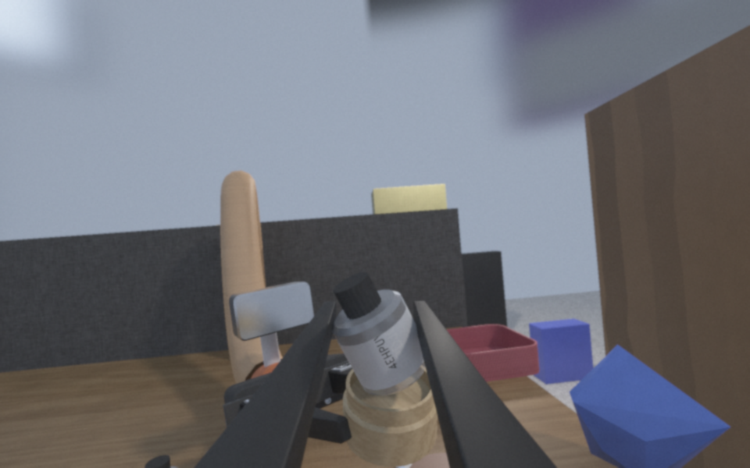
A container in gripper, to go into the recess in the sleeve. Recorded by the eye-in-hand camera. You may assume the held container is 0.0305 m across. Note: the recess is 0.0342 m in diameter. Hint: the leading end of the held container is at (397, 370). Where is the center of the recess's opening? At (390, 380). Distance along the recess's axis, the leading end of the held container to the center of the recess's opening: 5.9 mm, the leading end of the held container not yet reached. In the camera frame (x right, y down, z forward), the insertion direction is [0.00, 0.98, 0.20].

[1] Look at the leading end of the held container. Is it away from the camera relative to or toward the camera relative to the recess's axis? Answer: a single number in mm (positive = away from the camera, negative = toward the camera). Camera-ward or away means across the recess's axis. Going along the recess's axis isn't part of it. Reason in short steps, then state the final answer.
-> Leading end at (397, 370), recess at (390, 380)
Gap along the axis ≈ 5.9 mm
Pushed straight in, it lands at (397, 383)
Its miss has a component of 2.9 px toward the camera
Scale that way ≈ 1.49 px/mm
Offset = 2.9 / 1.49 = 1.9 mm
So: -1.9
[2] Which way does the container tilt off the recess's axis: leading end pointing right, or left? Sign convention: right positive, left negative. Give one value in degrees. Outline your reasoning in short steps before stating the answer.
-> Leading end at (397, 370)
30 mm back along its center line: (365, 309)
If it were straight, that would be at (398, 302)
The difference has a component of 33.1 px left
At about 2.54 px/mm, that's 33.1 / 2.54 = 13.0 mm
Its rear end leans asin(13.0 / 30) = 26° that way, so its leading end points right
So: 26
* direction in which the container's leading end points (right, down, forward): [0.44, 0.88, 0.18]
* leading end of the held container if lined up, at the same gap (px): (390, 367)
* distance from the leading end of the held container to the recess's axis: 3.5 mm
